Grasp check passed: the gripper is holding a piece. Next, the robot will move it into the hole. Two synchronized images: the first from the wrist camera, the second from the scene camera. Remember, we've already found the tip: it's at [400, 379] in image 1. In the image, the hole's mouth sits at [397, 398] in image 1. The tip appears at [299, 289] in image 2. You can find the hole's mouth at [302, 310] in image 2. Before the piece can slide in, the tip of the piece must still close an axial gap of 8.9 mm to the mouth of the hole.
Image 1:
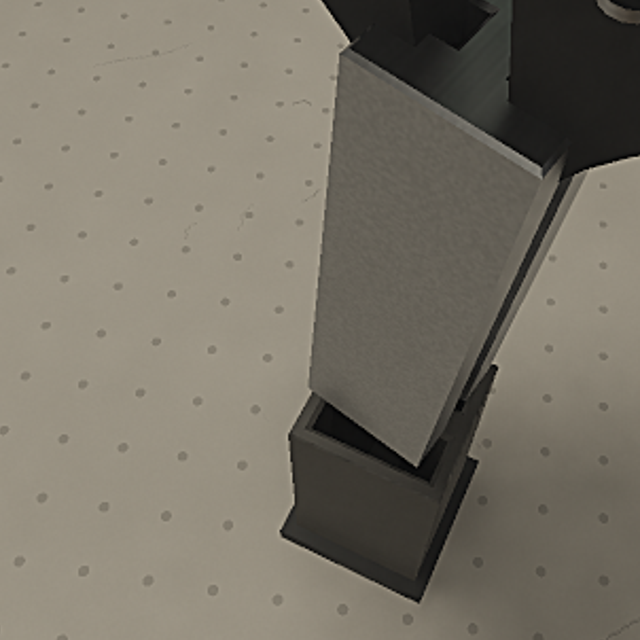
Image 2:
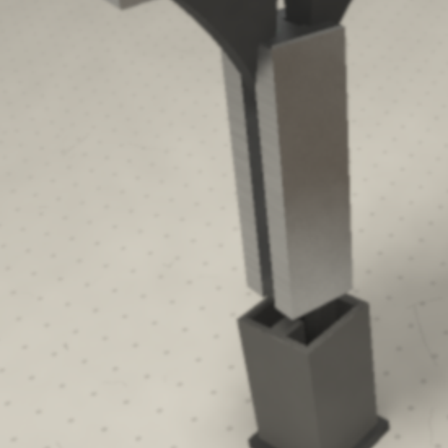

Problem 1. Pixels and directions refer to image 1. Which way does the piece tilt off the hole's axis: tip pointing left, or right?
left
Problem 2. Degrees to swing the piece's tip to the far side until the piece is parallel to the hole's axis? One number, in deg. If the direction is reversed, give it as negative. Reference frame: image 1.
-1
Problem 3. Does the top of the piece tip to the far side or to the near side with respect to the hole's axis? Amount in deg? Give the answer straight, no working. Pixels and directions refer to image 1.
near side, 1 degree
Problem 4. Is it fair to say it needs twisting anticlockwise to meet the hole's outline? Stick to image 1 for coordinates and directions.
Yes
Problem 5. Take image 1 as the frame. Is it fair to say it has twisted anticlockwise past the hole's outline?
No
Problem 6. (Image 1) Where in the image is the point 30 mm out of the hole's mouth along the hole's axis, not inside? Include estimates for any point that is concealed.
[407, 326]
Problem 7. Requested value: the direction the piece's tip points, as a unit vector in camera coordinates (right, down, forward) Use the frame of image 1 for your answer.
[-0.13, 0.52, 0.84]
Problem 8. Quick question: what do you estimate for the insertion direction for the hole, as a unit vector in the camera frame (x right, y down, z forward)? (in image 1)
[-0.07, 0.55, 0.83]
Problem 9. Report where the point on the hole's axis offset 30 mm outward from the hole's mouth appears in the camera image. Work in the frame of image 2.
[293, 237]
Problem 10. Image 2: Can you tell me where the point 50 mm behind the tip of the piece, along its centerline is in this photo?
[290, 154]
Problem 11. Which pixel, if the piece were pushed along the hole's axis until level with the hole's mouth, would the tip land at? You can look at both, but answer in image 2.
[302, 310]
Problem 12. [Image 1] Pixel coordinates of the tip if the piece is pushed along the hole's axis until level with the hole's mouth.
[397, 398]
